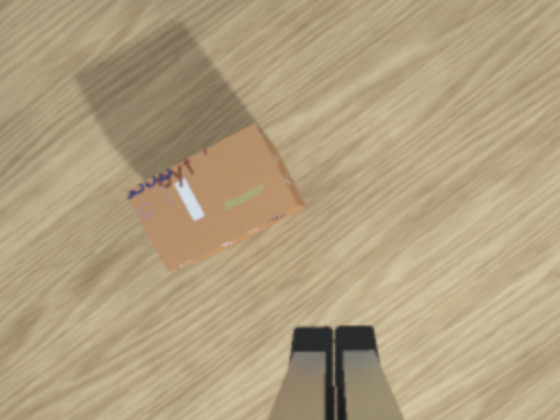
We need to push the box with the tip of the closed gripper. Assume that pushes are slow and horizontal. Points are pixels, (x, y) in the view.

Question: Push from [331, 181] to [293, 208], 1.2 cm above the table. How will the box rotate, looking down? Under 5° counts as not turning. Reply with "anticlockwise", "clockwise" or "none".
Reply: clockwise

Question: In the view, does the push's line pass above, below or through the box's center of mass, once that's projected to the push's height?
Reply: Below it
